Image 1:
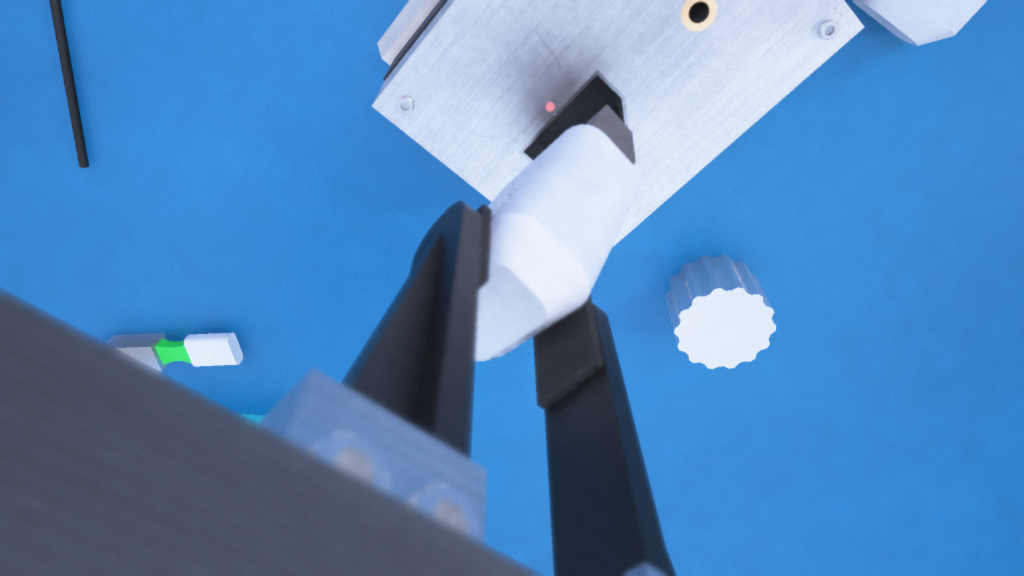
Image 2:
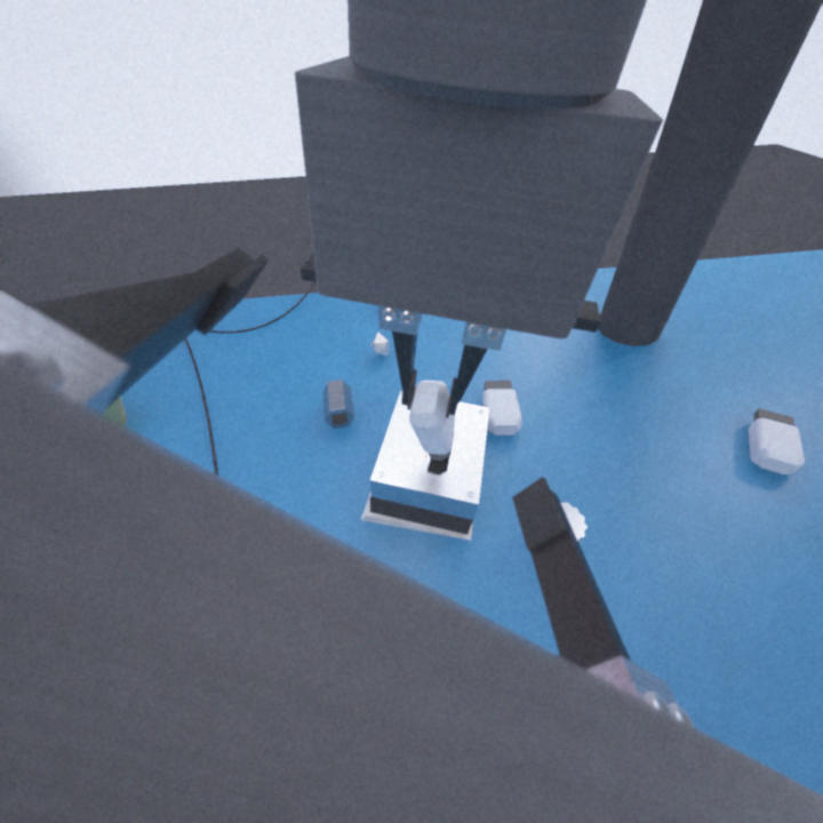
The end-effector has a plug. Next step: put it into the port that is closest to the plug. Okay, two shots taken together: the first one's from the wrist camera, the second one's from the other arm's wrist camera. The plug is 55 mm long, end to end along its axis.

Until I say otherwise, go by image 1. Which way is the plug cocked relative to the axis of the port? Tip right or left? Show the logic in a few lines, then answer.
Tip at (587,162)
50 mm back along its center line: (497,296)
If it were straight, that would be at (622,300)
The difference has a component of 121.3 px left
At about 6.74 px/mm, that's 121.3 / 6.74 = 18.0 mm
Its rear end leans asin(18.0 / 50) = 21° that way, so its tip points right
Final answer: right
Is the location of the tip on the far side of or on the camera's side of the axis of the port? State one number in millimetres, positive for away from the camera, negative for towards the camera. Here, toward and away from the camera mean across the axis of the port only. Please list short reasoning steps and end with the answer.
Image 1: tip at (587,162), port at (579,132)
Image 2: tip at (443,443), port at (439,459)
Let g be the gap along the axis, d the offset away from image 1's camera, and s the offset to the right in image 1
s ≈ 0.1 mm
In image 1 it looks 6.2 mm out along the axis: 0.37 g + 0.93 d = 6.2
In image 2 it looks 10.5 mm out along the axis: 0.61 g - 0.41 d + 0.69 s = 10.5
Solving: g = 17.0 mm, d = -0.1 mm
Final answer: -0.1
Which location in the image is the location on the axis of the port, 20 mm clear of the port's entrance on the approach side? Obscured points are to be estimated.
(588,168)
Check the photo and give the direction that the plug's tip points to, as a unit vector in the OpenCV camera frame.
[0.36, -0.55, 0.75]
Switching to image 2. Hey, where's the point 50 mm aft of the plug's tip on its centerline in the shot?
(427,402)
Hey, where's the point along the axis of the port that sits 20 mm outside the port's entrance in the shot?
(443,440)
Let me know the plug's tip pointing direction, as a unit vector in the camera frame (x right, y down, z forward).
[0.23, 0.49, 0.84]
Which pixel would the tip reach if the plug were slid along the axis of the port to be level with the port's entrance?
(439,459)
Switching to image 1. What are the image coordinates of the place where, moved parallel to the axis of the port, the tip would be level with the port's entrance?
(579,132)
